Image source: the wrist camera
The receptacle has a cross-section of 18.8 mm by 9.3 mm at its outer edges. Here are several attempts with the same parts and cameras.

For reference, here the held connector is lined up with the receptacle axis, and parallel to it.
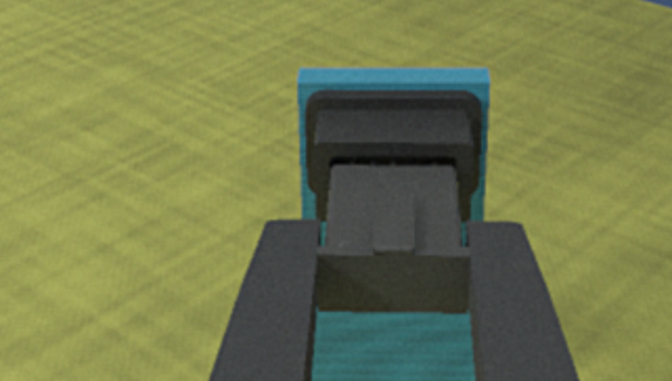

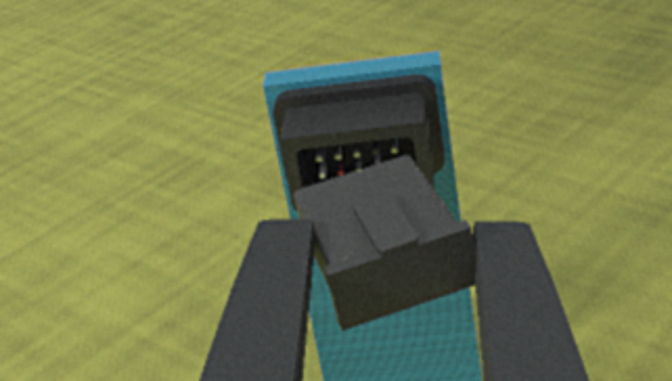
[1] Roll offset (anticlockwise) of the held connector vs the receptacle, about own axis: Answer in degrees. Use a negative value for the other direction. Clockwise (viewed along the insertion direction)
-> 3
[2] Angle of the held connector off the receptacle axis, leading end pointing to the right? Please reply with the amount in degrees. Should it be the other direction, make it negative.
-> -17
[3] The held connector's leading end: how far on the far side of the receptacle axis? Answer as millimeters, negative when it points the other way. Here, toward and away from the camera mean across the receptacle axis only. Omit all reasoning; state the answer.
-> -4.0
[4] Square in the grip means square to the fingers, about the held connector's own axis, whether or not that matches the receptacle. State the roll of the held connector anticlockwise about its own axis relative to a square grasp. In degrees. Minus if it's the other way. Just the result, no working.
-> 11
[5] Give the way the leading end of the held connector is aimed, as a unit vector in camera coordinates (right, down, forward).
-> [-0.26, -0.38, 0.88]

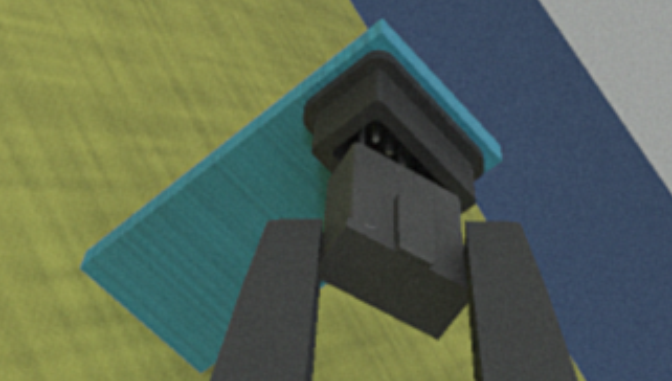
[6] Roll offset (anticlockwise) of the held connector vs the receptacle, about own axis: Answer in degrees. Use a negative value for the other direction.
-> 18
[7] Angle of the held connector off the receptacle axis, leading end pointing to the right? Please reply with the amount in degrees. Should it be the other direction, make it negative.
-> 0
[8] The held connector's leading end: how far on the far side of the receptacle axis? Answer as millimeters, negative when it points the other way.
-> -0.3
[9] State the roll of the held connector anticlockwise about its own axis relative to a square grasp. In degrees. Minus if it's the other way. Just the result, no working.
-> -32
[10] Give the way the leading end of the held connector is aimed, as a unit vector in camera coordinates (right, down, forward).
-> [0.04, -0.45, 0.89]

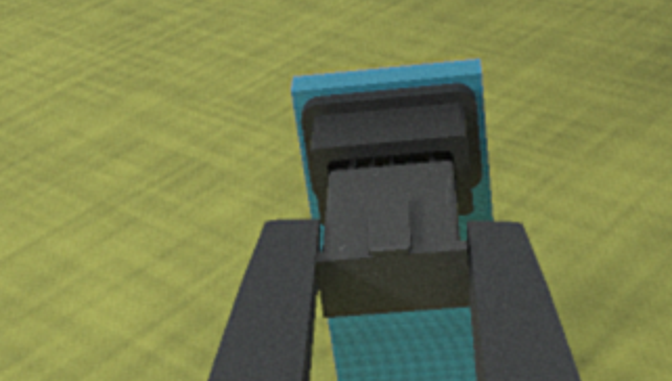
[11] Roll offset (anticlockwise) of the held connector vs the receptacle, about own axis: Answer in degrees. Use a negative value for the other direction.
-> 0
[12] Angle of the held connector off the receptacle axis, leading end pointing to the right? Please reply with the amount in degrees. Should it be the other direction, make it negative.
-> 0
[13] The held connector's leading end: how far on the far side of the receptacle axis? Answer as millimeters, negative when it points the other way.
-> -0.3
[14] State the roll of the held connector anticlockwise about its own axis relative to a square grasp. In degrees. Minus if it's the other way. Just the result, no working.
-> 6
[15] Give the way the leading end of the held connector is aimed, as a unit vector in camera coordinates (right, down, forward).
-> [0.04, -0.45, 0.89]

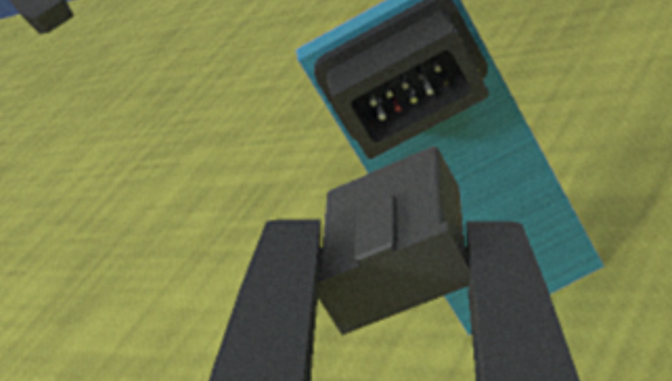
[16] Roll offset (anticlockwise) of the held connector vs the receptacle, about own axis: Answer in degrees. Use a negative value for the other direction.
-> -1
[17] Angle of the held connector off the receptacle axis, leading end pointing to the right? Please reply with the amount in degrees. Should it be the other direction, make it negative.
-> 8
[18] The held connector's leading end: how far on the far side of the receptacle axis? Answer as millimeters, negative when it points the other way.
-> 1.0
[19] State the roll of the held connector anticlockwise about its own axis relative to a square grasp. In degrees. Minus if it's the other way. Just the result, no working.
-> 27
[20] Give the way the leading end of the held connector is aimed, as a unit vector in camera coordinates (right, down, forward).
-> [0.04, -0.45, 0.89]

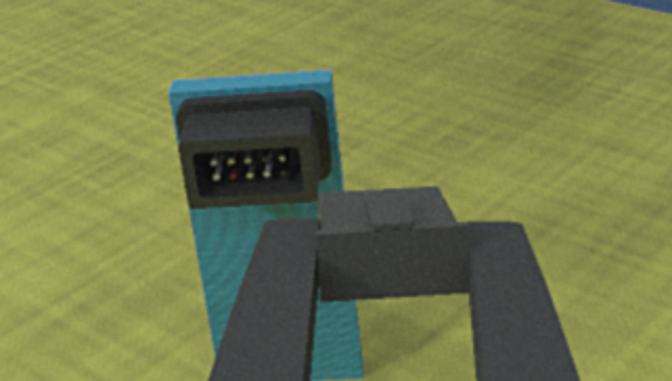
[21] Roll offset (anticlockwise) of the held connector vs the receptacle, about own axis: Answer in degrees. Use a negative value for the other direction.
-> -3
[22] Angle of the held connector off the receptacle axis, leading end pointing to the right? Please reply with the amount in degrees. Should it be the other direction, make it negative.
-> -3
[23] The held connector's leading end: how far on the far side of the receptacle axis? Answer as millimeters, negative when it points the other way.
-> -13.6
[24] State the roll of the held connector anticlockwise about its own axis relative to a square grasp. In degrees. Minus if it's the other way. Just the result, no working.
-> 3
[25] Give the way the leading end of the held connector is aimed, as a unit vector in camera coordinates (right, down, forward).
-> [-0.05, -0.16, 0.99]

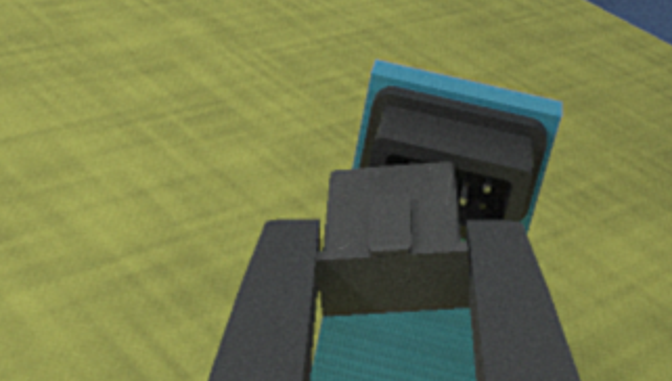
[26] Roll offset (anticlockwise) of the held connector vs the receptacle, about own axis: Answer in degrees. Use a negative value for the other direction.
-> 15
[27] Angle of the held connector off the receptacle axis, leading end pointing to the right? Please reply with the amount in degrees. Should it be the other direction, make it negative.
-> -8
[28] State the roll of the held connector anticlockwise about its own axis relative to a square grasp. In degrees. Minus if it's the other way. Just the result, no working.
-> 5
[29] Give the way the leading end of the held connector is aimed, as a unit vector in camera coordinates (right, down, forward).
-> [0.04, -0.45, 0.89]

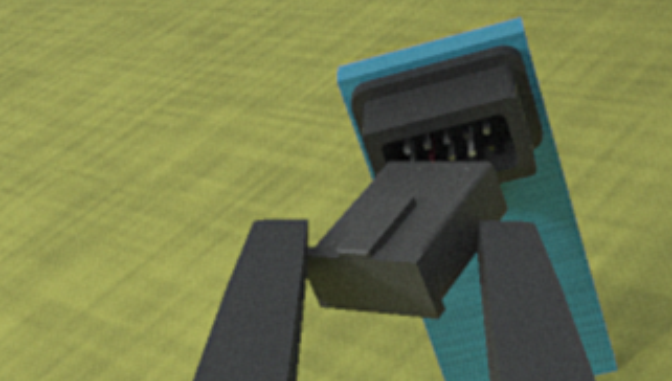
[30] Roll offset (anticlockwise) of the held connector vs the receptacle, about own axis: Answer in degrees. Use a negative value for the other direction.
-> 3
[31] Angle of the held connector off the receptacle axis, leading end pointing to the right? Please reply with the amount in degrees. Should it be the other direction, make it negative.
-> 30
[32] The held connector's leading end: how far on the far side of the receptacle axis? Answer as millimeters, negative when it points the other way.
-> 2.2
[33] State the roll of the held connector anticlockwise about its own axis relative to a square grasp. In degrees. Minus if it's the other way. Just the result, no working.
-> 22
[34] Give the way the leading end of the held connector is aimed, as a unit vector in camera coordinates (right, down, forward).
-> [0.52, -0.52, 0.68]
